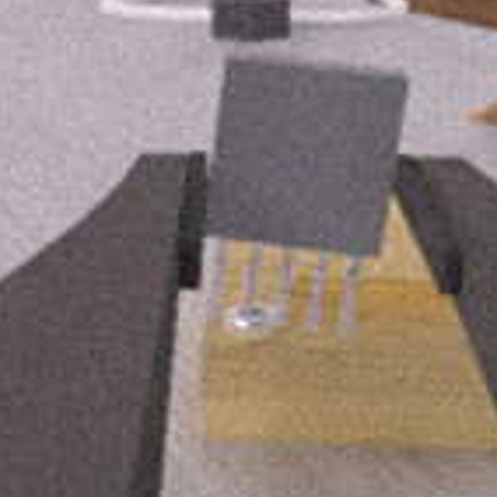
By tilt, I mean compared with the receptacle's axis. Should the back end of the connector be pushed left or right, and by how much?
Left, 7°

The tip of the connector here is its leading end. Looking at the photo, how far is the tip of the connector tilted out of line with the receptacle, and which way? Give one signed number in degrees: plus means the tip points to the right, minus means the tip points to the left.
-7°

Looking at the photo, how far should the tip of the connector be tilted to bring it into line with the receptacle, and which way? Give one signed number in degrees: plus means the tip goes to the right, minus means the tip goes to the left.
7°

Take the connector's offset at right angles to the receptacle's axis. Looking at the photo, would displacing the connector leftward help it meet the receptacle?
No

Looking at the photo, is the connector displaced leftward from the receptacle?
Yes

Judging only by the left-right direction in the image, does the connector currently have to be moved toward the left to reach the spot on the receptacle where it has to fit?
No

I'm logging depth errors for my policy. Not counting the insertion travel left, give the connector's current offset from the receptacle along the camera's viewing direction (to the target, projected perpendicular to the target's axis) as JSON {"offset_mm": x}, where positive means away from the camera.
{"offset_mm": -23.8}
